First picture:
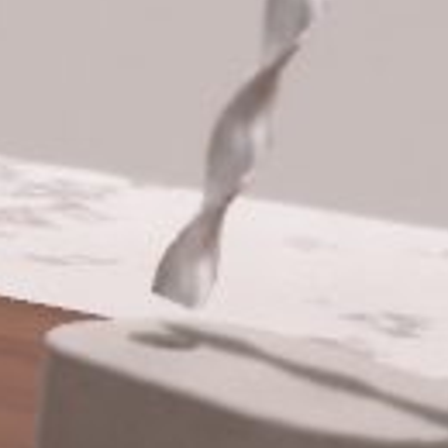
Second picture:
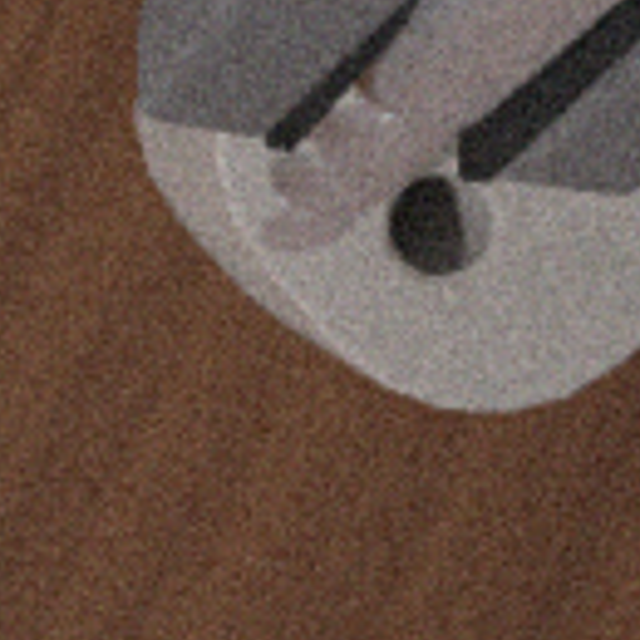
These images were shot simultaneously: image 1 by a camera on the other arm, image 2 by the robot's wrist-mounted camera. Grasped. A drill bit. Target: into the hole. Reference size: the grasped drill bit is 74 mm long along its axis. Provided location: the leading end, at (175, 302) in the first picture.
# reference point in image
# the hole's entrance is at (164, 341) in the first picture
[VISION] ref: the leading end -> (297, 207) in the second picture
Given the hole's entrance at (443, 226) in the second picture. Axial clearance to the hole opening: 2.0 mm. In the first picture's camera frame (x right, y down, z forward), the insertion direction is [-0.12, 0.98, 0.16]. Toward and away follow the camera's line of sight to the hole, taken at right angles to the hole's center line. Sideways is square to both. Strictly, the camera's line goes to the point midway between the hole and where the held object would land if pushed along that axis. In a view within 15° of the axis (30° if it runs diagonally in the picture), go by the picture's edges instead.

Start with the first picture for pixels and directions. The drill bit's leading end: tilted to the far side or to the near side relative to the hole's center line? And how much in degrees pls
Near side, 8 degrees
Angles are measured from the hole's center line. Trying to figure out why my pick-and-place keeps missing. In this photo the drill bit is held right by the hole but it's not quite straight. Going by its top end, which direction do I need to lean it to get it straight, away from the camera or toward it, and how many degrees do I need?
Toward the camera, 8°
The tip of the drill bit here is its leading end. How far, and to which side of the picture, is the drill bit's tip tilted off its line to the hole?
15° to the left
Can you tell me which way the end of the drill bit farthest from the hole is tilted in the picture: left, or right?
Right
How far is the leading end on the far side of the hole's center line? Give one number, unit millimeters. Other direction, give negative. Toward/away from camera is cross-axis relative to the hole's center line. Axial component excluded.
8
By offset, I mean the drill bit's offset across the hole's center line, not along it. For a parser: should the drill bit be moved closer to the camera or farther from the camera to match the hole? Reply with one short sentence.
It should be moved closer to the camera.
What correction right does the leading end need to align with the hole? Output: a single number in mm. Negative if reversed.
-1
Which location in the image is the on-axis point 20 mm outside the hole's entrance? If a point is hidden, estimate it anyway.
(193, 112)
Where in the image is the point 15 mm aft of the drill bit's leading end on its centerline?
(237, 147)
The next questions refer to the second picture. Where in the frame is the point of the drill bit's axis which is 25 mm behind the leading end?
(374, 131)
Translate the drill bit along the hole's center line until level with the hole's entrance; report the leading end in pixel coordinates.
(288, 203)
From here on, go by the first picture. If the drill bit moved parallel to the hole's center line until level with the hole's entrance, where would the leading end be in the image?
(172, 323)
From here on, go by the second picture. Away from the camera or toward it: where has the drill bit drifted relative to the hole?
Toward it
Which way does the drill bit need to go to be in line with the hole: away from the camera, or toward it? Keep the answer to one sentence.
It needs to go away from the camera.
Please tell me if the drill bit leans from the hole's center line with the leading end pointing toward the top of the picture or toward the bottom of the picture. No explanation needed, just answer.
Down
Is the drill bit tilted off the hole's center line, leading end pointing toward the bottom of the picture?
Yes
